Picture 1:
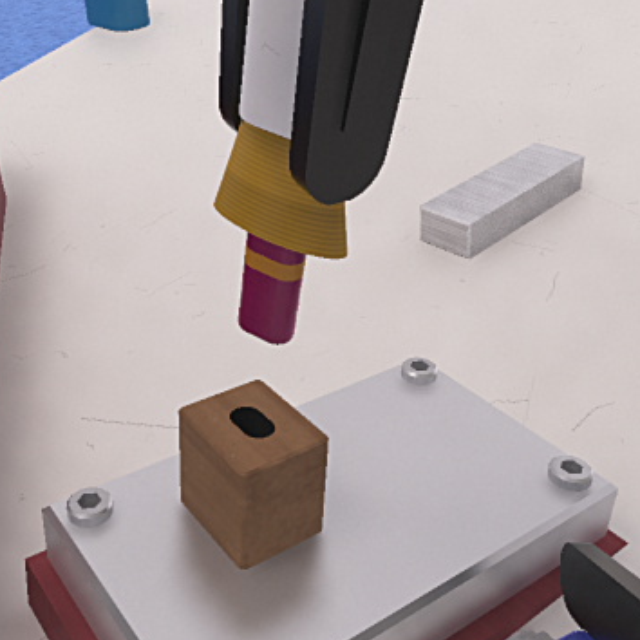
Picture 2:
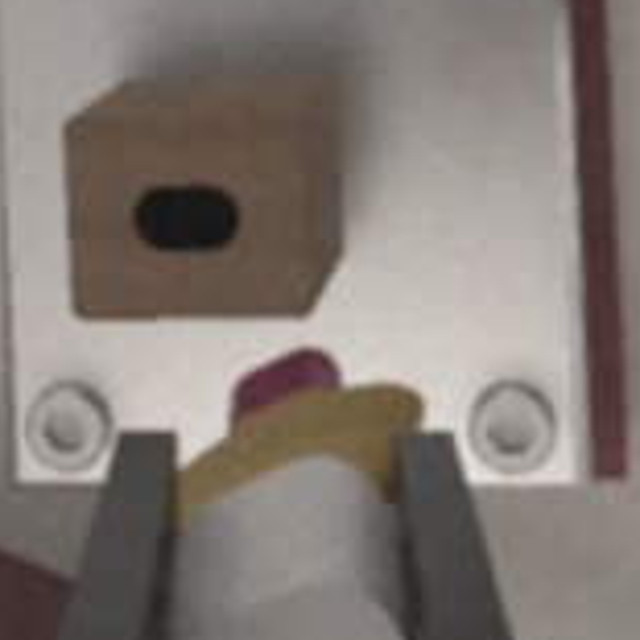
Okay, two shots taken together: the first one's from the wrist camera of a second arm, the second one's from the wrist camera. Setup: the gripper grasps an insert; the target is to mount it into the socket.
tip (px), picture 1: [265, 329]
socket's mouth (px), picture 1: [252, 422]
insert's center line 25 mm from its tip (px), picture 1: [290, 136]
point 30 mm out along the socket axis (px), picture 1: [256, 228]
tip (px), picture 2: [285, 388]
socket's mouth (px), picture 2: [186, 218]
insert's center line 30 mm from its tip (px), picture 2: [285, 578]
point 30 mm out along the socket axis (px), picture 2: [84, 331]
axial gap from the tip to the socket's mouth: 22.3 mm
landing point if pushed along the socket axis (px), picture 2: [334, 296]
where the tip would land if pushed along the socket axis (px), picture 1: [261, 477]
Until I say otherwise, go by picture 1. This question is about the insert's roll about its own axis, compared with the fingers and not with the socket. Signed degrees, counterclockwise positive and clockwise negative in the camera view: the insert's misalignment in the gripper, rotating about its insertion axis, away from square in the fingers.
26°
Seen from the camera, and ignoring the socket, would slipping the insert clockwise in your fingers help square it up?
Yes
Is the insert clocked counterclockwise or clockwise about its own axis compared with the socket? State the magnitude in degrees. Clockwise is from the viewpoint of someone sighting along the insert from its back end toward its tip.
counterclockwise, 23°
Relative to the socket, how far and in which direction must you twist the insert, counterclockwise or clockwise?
Twist it 23° clockwise.
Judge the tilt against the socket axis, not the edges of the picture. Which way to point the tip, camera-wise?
Toward the camera.
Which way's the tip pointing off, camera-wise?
Away from the camera.
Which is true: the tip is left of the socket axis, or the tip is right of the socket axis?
right
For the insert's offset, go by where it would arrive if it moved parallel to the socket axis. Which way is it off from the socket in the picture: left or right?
Right
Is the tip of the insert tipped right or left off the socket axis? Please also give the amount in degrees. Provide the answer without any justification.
left, 5°
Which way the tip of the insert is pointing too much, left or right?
It points too much to the left.
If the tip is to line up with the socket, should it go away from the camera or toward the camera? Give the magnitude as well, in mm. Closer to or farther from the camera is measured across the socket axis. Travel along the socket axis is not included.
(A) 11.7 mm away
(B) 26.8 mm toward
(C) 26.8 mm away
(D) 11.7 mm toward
A
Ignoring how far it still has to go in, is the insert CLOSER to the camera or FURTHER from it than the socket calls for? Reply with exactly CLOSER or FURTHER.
CLOSER
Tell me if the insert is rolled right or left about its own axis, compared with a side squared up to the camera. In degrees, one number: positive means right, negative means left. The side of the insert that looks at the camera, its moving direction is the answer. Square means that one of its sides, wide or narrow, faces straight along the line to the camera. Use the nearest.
-28
